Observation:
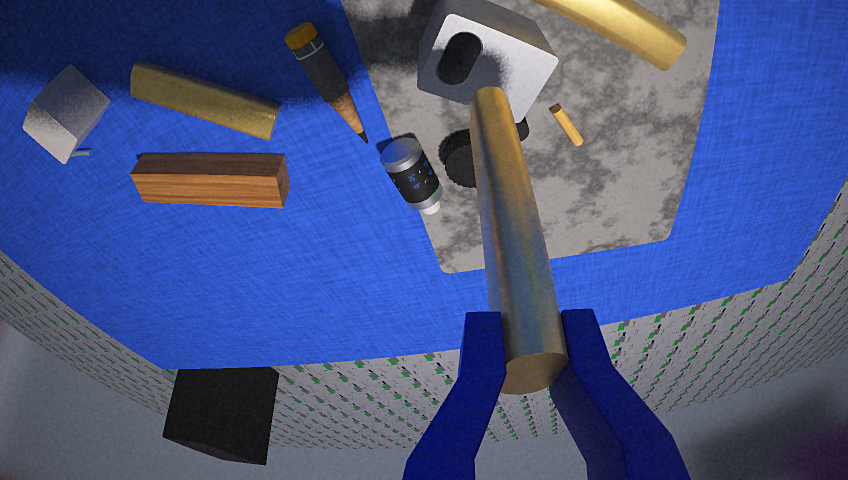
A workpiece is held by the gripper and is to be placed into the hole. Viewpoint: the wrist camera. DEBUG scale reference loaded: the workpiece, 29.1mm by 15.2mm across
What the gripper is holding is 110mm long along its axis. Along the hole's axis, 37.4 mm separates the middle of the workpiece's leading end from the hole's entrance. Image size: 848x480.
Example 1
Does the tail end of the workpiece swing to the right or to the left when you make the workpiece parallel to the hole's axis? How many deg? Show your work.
Tip at (488, 116)
50 mm back along its center line: (504, 200)
If it were straight, that would be at (504, 200)
The difference has a component of 0.0 px to the right
At about 3.01 px/mm, that's 0.0 / 3.01 = 0.0 mm
Its tail end leans asin(0.0 / 50) = 0° that way
So: 0 deg
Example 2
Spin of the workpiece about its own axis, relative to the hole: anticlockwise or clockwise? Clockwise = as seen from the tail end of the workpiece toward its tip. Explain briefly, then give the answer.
Across its tip, its midline runs from (470, 115) to (506, 116)
Matched to the hole, that would run from (471, 110) to (504, 121)
So it's rolled about 21° anticlockwise
So: Anticlockwise
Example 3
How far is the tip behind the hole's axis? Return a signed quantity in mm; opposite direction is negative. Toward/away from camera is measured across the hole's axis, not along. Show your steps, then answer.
Tip at (488, 116), hole at (458, 60)
Gap along the axis ≈ 37.4 mm
Pushed straight in, it lands at (479, 75)
Its miss has a component of 18.1 px away from the viewer
Scale that way ≈ 1.8 px/mm
Offset = 18.1 / 1.8 = 10.1 mm
So: +10.1
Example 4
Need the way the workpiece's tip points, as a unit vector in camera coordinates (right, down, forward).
[0.00, -0.77, 0.63]
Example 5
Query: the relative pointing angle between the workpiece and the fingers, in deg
0 deg
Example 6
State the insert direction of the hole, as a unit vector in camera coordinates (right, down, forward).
[0.00, -0.77, 0.63]
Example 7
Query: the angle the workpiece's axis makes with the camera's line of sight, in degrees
34 deg
